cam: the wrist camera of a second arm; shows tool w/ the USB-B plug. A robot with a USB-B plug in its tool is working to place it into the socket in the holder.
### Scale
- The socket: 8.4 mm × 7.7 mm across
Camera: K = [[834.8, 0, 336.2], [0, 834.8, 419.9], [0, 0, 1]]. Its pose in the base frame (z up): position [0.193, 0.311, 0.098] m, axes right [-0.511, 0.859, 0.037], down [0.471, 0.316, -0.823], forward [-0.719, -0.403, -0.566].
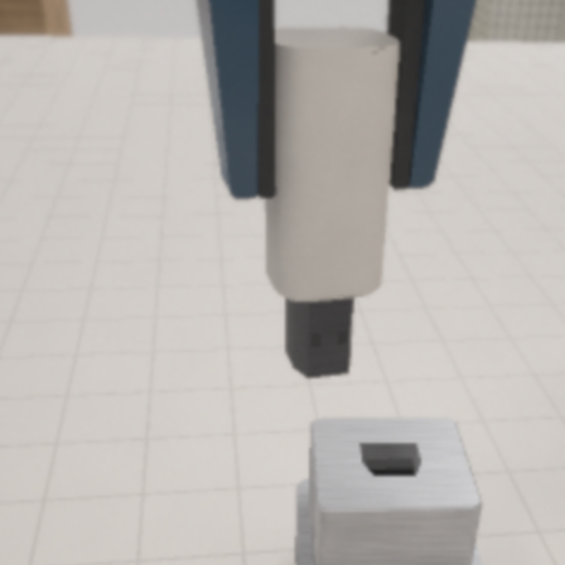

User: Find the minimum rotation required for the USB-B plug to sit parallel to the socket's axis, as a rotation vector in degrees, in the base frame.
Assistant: [0, 0, 0]
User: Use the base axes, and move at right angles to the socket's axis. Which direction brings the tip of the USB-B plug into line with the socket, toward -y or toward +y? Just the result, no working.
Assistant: +y
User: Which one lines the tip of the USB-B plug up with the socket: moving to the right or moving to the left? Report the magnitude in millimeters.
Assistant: Right, 10.5 mm
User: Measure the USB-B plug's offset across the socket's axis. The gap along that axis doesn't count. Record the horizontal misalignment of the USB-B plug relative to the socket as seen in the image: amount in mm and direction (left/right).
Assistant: 10.5 mm left
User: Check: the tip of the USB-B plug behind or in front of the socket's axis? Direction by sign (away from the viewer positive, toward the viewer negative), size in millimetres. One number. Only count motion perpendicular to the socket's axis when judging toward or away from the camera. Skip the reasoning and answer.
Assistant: 1.9
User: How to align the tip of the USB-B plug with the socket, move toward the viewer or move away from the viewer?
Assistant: Toward
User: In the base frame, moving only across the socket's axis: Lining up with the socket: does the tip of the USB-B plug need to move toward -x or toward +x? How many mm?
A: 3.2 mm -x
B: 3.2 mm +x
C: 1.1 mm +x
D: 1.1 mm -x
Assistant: A
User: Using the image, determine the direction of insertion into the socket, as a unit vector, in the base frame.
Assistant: [0.00, 0.00, -1.00]
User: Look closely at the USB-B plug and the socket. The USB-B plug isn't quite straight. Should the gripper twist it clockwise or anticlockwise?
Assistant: clockwise
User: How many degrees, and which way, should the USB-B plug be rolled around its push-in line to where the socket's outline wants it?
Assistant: 12.1° clockwise.
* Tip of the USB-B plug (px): (320, 363)
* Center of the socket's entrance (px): (391, 459)
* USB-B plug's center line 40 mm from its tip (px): (330, 38)
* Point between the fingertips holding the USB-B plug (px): (328, 187)
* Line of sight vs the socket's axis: 53.1 deg
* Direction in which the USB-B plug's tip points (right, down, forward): [-0.04, 0.82, 0.57]
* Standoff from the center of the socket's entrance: 13.7 mm
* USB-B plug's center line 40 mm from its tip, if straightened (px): (330, 38)
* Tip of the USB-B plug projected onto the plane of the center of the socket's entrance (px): (318, 446)
